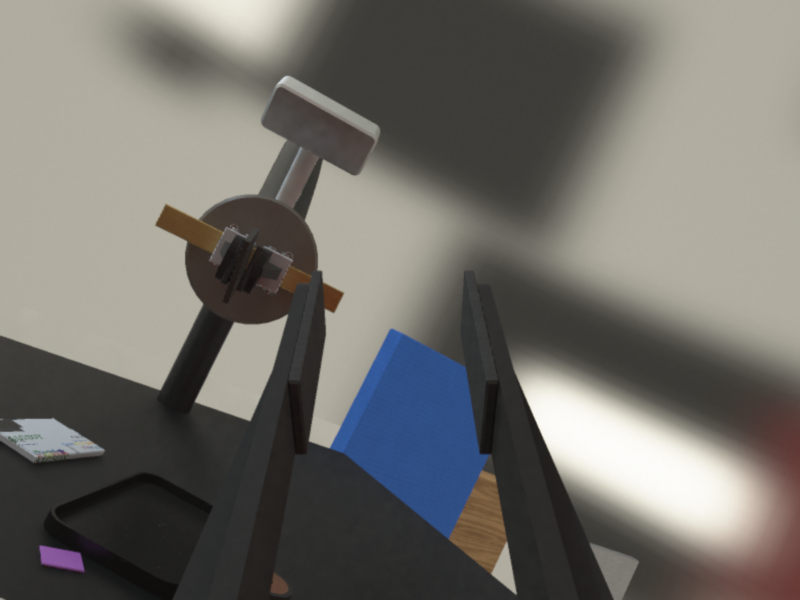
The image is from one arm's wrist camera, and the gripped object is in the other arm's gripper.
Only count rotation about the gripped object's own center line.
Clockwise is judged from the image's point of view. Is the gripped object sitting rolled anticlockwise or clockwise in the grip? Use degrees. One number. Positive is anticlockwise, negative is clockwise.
6
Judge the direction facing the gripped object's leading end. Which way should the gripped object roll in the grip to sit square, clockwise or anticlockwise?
clockwise
